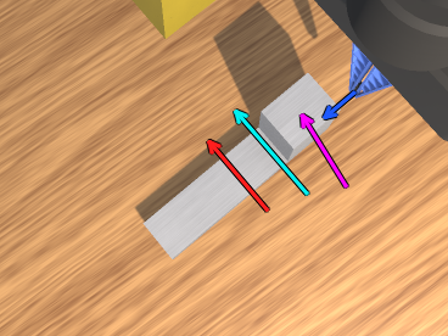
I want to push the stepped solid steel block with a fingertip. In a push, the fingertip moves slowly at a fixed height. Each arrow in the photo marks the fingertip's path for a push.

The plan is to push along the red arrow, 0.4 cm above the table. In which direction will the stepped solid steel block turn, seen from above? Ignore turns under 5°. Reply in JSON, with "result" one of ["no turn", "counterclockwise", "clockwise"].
{"result": "clockwise"}
